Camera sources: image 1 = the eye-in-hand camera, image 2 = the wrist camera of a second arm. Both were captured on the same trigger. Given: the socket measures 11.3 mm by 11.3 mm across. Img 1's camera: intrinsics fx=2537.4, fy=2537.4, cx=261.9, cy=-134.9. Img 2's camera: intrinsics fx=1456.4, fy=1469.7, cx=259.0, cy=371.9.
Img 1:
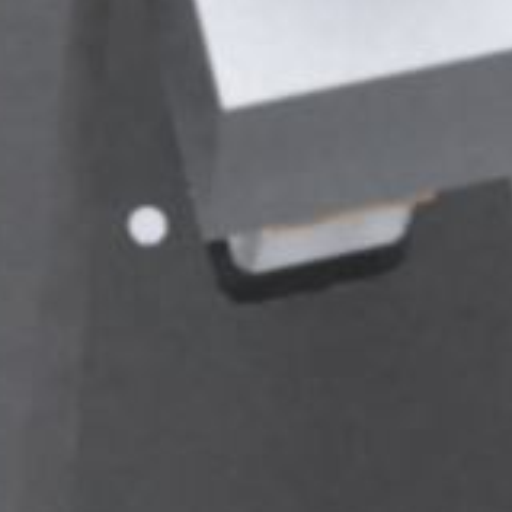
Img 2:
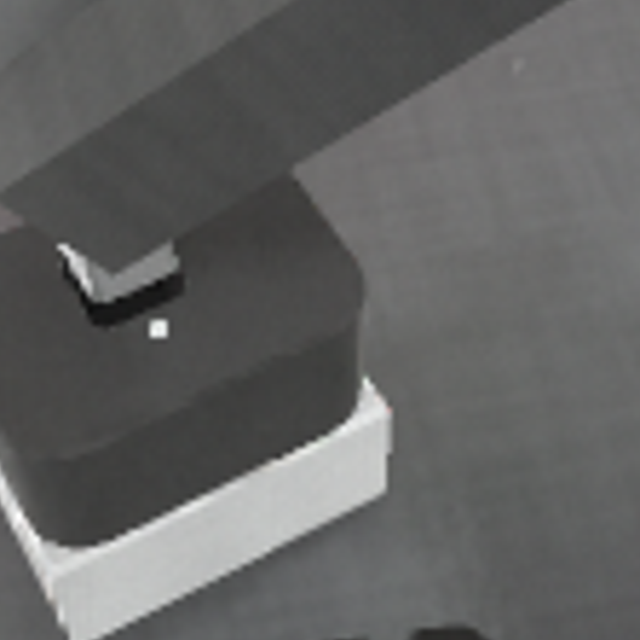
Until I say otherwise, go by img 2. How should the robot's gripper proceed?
It's lined up and straight, so slide it straight in.
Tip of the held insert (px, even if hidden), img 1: x=302, y=176
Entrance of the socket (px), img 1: x=295, y=194
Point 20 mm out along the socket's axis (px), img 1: x=324, y=73
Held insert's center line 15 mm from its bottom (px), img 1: x=325, y=85
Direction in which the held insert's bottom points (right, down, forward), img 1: [-0.07, 0.42, 0.90]
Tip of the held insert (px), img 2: x=118, y=258
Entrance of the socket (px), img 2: x=123, y=273
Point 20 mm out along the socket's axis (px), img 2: x=101, y=148
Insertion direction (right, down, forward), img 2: [0.03, 0.55, 0.83]
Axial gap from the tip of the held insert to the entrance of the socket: 2.5 mm
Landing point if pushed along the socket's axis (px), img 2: x=120, y=272
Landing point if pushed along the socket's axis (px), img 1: x=299, y=189
